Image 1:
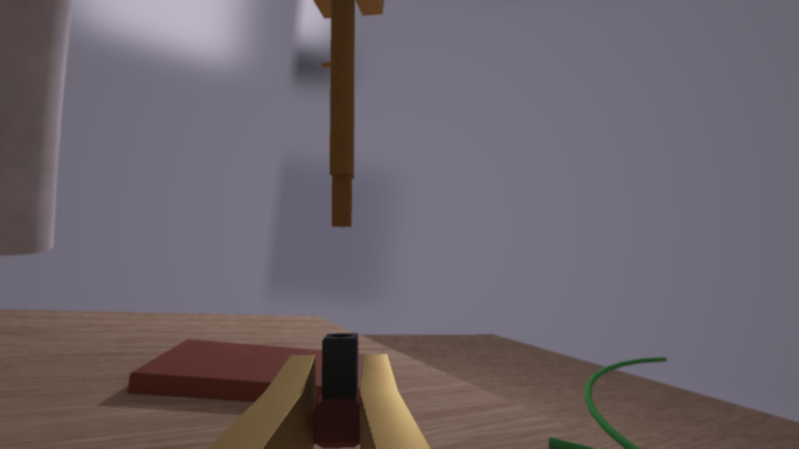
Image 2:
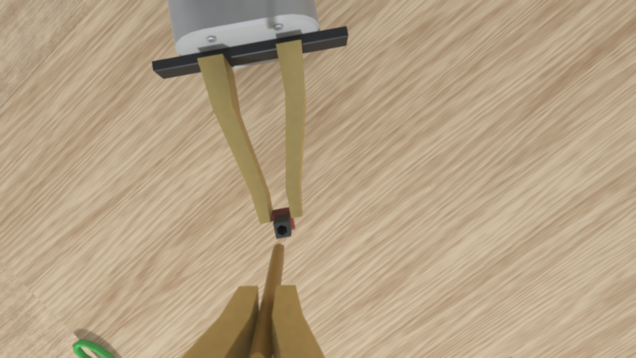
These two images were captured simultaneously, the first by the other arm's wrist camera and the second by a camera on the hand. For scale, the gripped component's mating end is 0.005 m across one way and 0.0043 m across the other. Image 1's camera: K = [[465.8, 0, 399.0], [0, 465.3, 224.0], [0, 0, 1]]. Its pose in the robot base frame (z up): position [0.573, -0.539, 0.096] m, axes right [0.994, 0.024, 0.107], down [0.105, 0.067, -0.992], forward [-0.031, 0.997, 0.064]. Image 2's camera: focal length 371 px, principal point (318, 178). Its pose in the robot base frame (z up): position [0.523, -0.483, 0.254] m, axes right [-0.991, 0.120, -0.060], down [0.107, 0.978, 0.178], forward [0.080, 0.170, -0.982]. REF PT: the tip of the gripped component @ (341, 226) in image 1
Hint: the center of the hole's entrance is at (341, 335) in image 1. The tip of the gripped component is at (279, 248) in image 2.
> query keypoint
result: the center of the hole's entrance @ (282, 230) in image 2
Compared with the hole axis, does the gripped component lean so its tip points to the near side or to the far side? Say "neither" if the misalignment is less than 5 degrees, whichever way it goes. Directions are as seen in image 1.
neither
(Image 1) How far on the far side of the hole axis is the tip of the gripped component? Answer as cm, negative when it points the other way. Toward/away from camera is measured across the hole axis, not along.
-0.02
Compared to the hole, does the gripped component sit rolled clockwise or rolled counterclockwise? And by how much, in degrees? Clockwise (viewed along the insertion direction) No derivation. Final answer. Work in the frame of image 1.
10 degrees clockwise
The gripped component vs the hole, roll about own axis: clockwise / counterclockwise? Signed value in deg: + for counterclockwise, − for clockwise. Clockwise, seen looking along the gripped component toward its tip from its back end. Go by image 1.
-10
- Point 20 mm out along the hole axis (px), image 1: (341, 250)
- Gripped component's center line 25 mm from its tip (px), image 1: (342, 123)
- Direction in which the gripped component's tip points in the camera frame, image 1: [0.00, 1.00, -0.06]
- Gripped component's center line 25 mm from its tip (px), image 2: (275, 271)
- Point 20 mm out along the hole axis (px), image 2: (280, 244)
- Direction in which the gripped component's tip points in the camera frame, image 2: [-0.05, -0.16, 0.99]
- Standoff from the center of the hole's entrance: 2.56 cm
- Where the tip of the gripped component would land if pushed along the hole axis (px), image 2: (282, 229)
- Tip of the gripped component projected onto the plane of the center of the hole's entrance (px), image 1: (340, 335)
